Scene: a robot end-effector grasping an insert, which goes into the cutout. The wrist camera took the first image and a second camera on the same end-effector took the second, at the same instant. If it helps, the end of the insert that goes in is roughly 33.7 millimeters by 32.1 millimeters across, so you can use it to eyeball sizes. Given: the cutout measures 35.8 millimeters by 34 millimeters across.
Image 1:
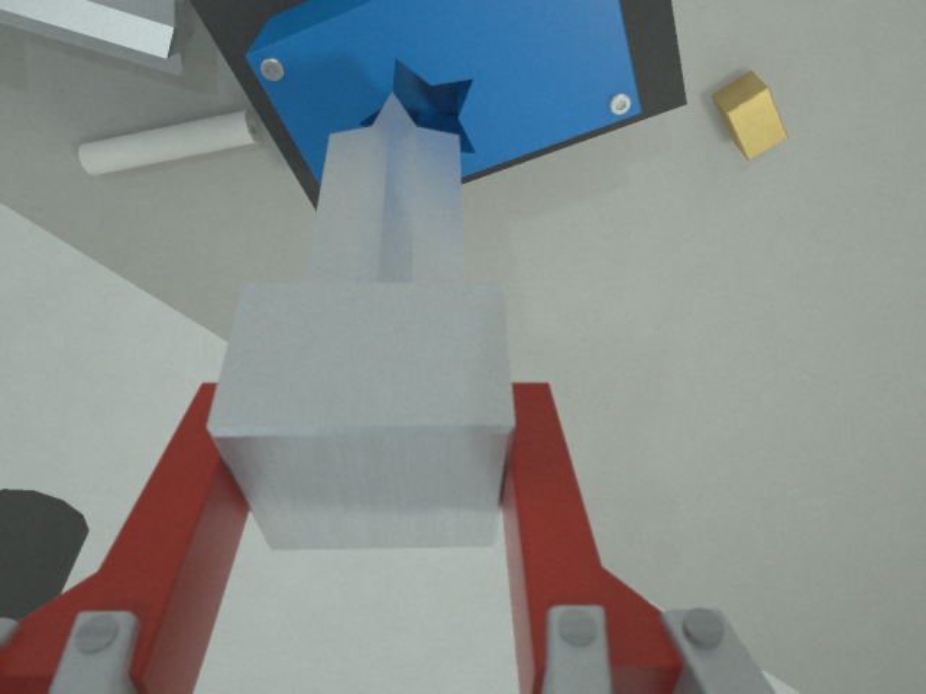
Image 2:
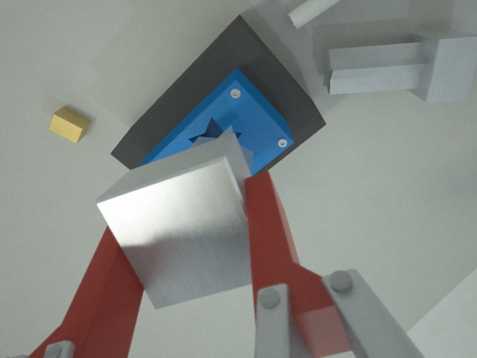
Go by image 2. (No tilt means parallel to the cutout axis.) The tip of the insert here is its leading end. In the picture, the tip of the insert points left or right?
right
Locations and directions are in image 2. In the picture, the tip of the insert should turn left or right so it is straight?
left
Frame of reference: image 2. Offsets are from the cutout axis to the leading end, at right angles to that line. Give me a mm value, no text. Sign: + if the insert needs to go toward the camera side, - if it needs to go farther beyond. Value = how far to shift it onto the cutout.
-3.8
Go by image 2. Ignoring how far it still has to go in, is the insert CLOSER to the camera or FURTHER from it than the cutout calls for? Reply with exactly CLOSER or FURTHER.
CLOSER
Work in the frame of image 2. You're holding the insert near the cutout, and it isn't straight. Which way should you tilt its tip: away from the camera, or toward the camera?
toward
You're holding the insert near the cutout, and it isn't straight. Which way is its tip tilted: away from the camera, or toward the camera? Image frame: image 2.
away
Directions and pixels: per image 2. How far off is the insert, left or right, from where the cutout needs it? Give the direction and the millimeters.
5.6 mm right
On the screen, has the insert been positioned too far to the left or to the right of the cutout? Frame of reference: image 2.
It has been positioned too far to the right.
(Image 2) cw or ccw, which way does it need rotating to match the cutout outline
ccw
